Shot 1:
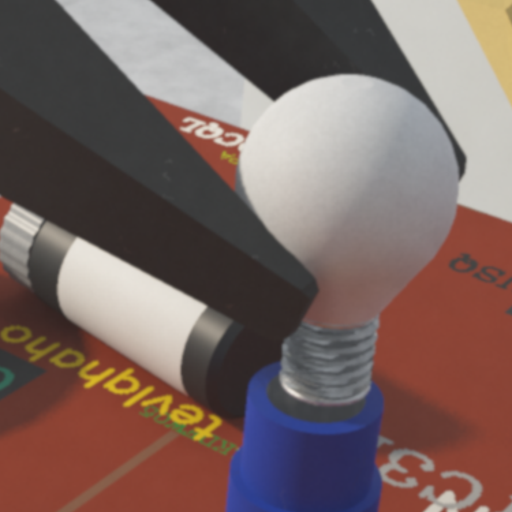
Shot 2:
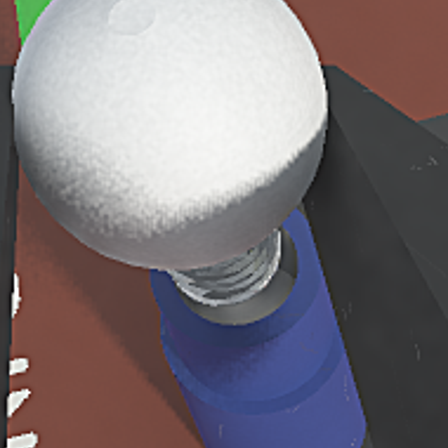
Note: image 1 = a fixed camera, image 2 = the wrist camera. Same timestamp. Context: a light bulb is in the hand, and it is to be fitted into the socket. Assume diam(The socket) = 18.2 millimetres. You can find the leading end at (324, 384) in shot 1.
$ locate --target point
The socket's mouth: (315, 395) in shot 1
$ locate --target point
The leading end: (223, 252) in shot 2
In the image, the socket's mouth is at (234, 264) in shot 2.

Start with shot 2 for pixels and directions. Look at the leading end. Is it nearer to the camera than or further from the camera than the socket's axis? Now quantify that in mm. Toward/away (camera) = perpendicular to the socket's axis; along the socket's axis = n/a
Further, 1 mm

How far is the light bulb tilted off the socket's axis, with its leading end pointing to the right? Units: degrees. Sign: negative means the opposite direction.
1

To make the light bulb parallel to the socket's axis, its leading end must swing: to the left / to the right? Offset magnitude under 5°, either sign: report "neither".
neither

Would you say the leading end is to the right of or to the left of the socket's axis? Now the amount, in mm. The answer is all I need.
Left, 1 mm

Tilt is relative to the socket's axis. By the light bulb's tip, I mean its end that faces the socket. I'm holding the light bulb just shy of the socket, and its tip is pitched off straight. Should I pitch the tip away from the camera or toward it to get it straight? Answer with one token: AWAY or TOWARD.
TOWARD

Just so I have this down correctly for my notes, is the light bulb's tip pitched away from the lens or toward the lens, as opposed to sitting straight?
Away

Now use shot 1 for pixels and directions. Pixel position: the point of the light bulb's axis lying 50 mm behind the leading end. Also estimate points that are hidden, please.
(352, 126)

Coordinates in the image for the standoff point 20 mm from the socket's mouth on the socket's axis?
(327, 300)

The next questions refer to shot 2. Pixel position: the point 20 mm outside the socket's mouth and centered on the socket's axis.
(211, 191)

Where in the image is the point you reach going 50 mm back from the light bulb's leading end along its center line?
(147, 55)

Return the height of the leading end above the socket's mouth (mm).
2 mm

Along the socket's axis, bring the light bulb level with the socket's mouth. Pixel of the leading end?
(225, 260)

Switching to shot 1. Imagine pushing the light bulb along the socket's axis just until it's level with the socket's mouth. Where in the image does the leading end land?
(323, 394)

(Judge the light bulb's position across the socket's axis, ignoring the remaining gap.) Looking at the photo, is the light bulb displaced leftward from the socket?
No
